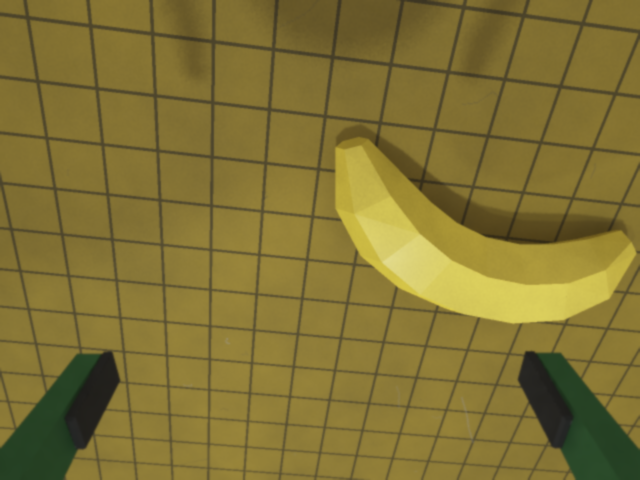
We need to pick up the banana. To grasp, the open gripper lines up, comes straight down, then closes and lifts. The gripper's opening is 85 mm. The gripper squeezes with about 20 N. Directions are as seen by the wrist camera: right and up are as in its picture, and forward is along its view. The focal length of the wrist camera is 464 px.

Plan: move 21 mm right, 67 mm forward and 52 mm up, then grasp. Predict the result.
It slips out of the fingers as they lift.
